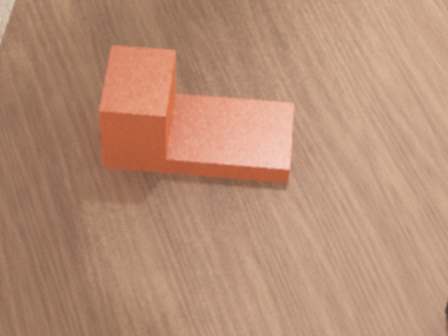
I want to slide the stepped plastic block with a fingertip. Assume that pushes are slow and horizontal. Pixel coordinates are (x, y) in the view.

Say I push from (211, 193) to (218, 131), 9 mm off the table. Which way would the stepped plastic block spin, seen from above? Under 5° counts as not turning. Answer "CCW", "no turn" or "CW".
CCW

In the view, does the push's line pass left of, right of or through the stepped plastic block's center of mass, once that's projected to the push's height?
Right of it
